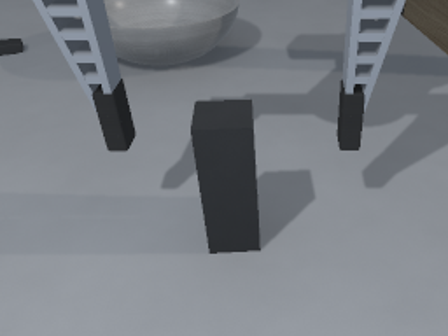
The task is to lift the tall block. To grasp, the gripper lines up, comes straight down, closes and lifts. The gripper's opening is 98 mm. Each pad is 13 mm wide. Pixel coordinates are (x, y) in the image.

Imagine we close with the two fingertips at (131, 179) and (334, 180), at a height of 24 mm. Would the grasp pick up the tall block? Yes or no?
Yes
